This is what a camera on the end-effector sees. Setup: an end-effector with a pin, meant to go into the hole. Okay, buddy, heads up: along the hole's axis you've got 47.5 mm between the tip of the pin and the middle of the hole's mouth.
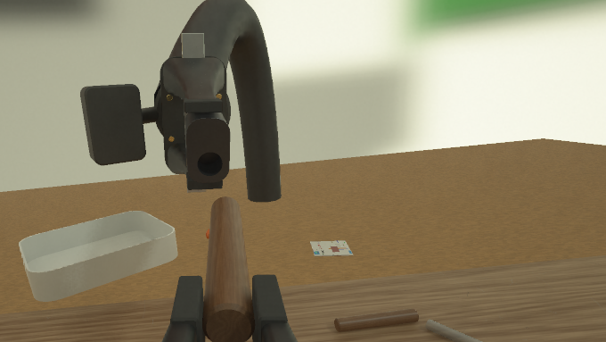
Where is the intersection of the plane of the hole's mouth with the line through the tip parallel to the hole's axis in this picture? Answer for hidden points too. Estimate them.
[214, 170]
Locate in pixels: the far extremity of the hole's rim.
[213, 175]
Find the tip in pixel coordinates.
[225, 209]
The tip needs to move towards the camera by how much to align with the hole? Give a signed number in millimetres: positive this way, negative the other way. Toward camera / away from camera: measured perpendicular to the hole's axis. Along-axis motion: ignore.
+4.5
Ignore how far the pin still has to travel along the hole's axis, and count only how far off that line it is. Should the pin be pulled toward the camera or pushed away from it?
pulled
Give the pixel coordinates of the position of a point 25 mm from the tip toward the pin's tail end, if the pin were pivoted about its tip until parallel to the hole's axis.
[234, 239]
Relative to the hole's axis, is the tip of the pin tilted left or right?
right
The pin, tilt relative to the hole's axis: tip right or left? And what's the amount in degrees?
5° right
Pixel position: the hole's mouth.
[210, 164]
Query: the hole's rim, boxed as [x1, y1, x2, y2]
[197, 152, 222, 175]
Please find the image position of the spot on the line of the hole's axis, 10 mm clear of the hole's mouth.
[211, 170]
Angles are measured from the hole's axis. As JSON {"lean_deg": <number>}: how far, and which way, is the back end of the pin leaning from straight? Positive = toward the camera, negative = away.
{"lean_deg": 8}
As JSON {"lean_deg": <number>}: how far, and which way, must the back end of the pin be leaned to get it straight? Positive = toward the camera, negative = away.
{"lean_deg": -8}
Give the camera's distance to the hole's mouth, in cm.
20.2 cm
